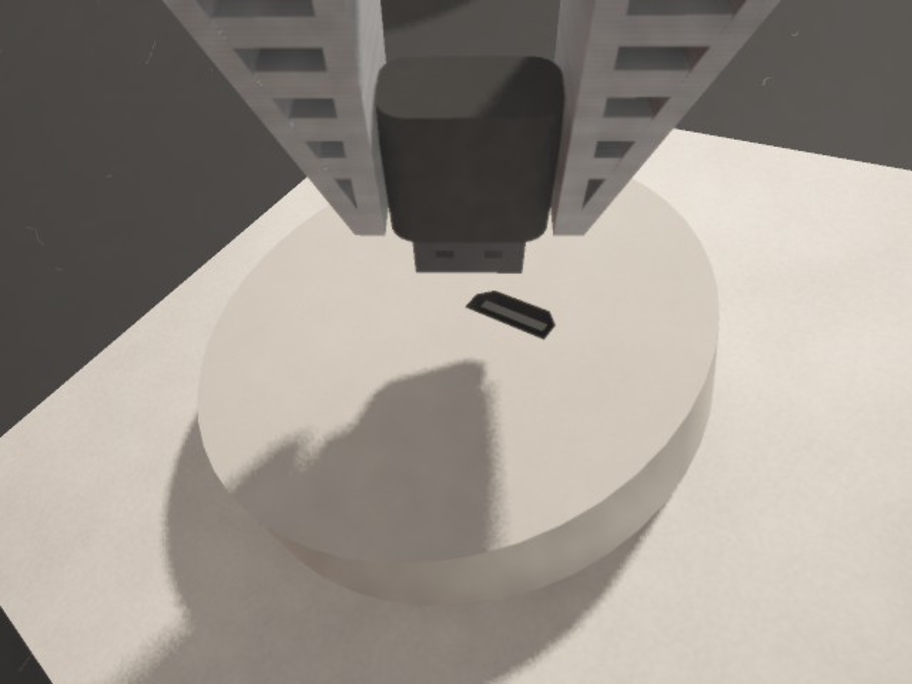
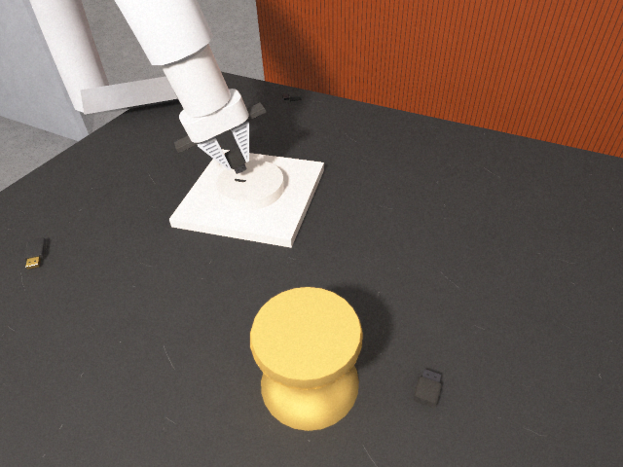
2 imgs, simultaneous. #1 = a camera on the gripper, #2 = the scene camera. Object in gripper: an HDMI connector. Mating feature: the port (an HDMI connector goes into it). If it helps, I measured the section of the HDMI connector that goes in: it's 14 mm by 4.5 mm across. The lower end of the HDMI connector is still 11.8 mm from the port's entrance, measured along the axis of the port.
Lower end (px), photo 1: x=469, y=260
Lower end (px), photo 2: x=241, y=171
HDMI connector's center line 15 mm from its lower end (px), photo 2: x=236, y=160
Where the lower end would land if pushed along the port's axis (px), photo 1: x=487, y=319
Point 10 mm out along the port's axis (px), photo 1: x=499, y=262
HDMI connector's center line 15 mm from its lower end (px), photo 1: x=469, y=180

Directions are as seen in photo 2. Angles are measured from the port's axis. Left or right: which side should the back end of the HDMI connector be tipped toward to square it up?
Right

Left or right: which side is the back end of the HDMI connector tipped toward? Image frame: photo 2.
Left
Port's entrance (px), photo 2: x=240, y=180
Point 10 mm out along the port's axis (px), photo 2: x=238, y=173
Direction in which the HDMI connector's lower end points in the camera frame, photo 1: [0.01, 0.51, 0.86]

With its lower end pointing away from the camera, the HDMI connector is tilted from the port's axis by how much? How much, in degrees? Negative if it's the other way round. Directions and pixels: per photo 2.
-8

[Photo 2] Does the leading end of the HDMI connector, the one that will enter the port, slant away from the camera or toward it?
toward

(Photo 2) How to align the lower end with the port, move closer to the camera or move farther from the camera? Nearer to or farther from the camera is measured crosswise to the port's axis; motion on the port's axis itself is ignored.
Closer

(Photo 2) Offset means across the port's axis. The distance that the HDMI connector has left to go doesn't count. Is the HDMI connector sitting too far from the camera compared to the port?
Yes
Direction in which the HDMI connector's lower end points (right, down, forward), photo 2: [0.31, 0.74, 0.60]
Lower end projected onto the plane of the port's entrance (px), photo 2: x=243, y=179

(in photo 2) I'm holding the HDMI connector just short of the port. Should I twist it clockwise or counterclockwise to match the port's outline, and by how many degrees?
Clockwise, 36 degrees.

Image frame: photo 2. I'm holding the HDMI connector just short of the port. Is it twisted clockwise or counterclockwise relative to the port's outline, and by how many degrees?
Counterclockwise, 36 degrees.
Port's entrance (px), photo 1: x=512, y=311
